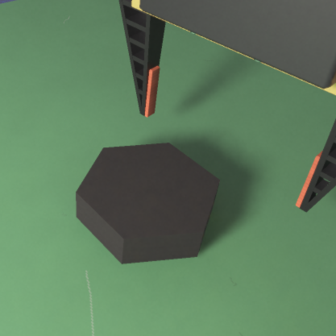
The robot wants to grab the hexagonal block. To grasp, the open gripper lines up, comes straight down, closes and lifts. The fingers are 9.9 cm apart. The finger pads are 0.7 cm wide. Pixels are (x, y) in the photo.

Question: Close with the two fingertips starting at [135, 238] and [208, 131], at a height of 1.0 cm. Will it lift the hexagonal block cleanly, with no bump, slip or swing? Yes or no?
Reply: No
